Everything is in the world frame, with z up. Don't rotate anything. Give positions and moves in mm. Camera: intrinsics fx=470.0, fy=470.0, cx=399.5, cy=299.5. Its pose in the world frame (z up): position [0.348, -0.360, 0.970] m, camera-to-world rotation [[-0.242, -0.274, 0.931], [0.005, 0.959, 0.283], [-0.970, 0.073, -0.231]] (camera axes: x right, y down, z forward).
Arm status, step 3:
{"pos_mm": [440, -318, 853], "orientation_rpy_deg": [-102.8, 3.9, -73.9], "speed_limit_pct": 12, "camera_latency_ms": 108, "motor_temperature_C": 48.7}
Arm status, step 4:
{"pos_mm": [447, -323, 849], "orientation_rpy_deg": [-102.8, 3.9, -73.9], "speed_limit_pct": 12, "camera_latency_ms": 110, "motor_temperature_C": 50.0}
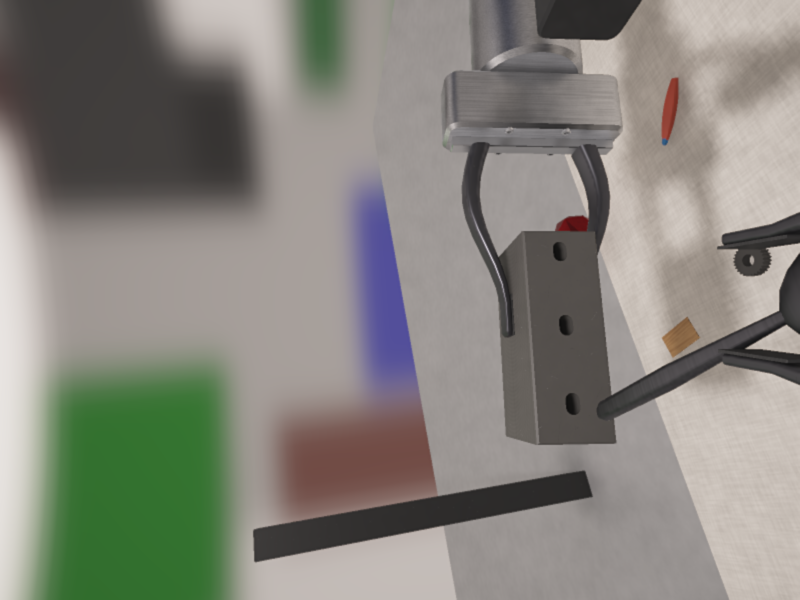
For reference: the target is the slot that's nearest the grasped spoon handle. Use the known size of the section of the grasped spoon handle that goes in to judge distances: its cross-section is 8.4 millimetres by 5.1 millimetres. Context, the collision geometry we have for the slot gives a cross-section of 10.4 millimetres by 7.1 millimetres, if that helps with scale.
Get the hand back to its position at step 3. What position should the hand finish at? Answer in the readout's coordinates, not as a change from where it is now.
[440, -318, 853]
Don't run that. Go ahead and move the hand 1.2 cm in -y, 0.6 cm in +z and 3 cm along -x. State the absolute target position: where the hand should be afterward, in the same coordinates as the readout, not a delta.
[417, -335, 855]
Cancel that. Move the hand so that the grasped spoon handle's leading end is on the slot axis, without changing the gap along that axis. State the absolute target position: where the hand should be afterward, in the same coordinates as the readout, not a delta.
[449, -326, 848]
